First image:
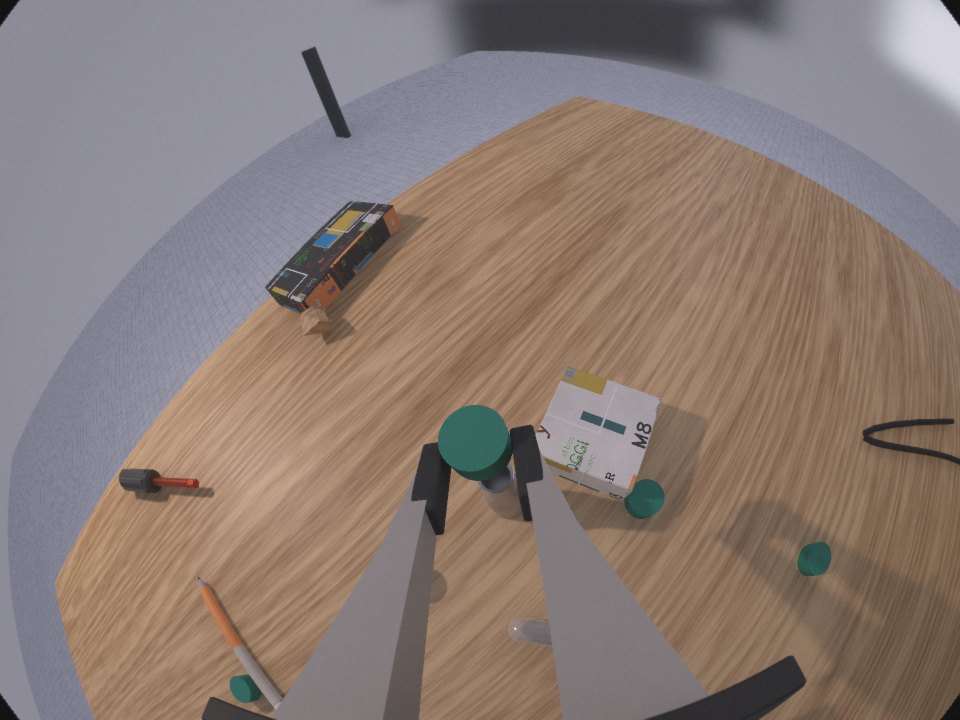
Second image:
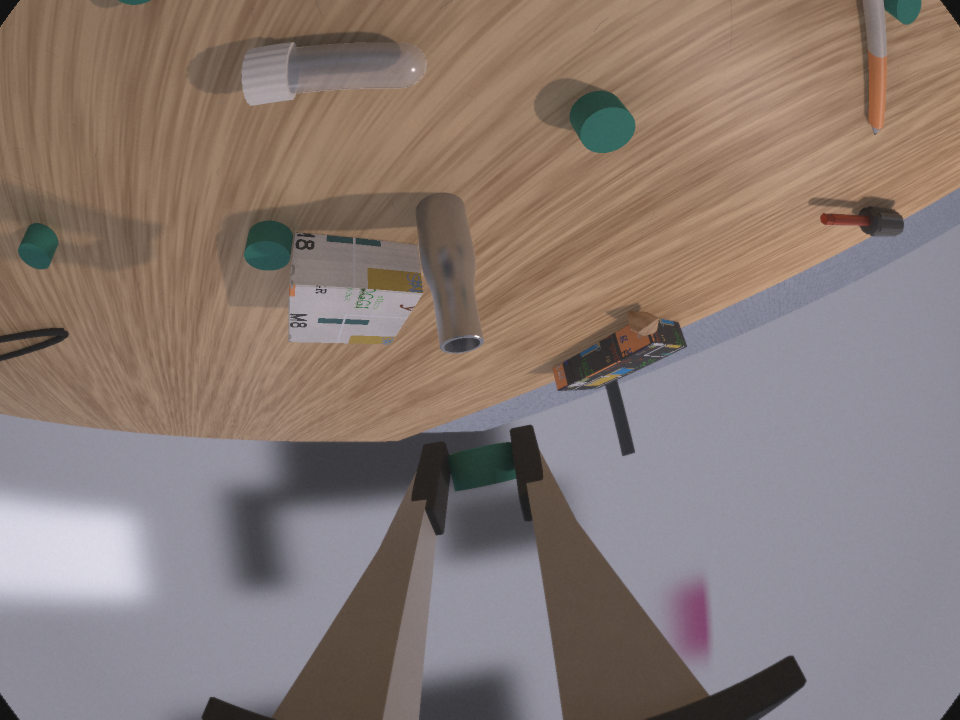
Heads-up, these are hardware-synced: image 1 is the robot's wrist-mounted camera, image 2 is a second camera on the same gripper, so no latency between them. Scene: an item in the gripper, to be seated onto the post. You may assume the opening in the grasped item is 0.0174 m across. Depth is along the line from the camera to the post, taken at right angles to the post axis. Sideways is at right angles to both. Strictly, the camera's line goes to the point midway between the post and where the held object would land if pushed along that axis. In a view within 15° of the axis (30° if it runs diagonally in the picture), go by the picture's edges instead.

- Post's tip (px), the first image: [495, 475]
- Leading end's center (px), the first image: [480, 449]
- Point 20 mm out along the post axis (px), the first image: [488, 463]
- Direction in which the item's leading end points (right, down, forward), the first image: [0.21, 0.54, 0.82]
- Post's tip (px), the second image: [462, 345]
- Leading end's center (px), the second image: [479, 449]
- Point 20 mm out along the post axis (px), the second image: [471, 398]
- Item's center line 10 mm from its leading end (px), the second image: [485, 478]
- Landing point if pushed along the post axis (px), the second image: [461, 345]
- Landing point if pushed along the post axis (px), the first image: [495, 476]
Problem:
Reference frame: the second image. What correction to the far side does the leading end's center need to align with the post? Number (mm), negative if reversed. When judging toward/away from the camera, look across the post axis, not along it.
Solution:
0.4
